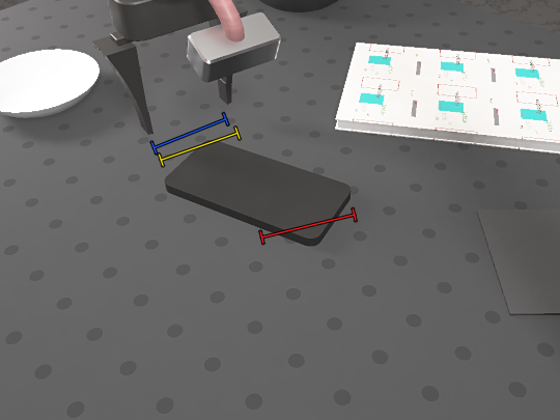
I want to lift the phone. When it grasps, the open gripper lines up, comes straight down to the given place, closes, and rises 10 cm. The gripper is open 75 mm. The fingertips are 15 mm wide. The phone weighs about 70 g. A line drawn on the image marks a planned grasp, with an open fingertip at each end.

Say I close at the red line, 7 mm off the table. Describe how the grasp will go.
It slips out as the fingers close.
